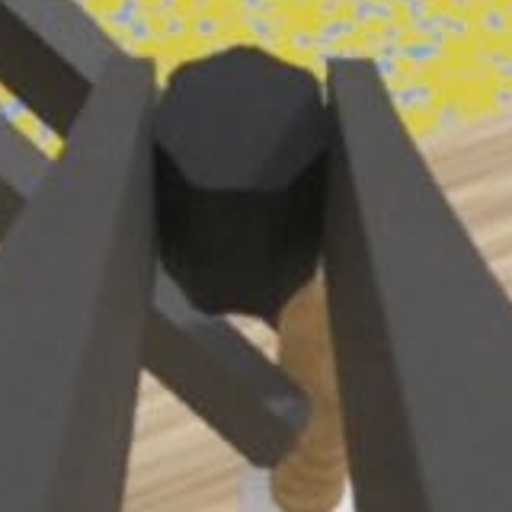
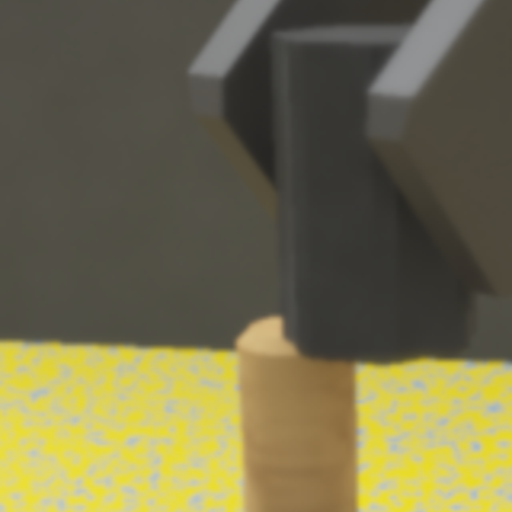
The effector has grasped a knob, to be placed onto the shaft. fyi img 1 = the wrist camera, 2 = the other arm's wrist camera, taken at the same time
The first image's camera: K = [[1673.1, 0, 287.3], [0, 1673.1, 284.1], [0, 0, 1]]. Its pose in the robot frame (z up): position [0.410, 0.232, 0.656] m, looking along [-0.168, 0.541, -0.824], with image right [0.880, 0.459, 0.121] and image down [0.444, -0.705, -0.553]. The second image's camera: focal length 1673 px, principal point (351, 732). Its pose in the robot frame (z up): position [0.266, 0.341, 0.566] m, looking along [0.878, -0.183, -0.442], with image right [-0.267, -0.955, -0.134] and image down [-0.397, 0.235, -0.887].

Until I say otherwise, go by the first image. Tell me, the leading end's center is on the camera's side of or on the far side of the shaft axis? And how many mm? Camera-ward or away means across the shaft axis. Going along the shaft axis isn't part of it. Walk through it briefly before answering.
The first image: leading end at (240, 252), shaft at (334, 249)
The second image: leading end at (379, 341), shaft at (296, 326)
Let g be the gap along the axis, d the offset away from the first image's camera, and s the offset to the right in the first image
s ≈ -8.2 mm
In the first image it looks -1.2 mm out along the axis: 0.5 g + 0.86 d + 0.05 s = -1.2
In the second image it looks -1.1 mm out along the axis: 0.97 g - 0.14 d + 0.18 s = -1.1
Solving: g = 0.2 mm, d = -1.1 mm
So: camera's side, 1.1 mm

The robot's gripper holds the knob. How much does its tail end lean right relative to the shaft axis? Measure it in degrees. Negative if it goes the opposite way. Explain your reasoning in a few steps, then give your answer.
Leading end at (240, 252)
20 mm back along its center line: (242, 119)
If it were straight, that would be at (242, 121)
The difference has a component of 0.5 px left
At about 13.1 px/mm, that's 0.5 / 13.1 = 0.0 mm
Its tail end leans asin(0.0 / 20) = 0° that way
So: 0

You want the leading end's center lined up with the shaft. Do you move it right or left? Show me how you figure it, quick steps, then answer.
Leading end at (240, 252), shaft at (334, 249)
Gap along the axis ≈ 0.2 mm
Pushed straight on, it lands at (239, 253)
Its miss has a component of 94.5 px left
Scale that way ≈ 11.49 px/mm
Offset = 94.5 / 11.49 = 8.2 mm
So: right

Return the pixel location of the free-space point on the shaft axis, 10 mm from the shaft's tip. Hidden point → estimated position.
(342, 188)

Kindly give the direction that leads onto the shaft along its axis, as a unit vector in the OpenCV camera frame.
[-0.03, 0.48, 0.88]

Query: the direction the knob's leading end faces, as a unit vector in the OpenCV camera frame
[-0.03, 0.49, 0.87]

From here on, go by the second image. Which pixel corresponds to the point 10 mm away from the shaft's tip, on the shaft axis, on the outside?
(293, 186)

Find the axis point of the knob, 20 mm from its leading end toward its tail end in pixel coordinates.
(377, 37)

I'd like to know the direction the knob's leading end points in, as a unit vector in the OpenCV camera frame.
[0.02, 0.89, 0.46]

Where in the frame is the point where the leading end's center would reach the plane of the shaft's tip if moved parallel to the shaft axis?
(379, 344)
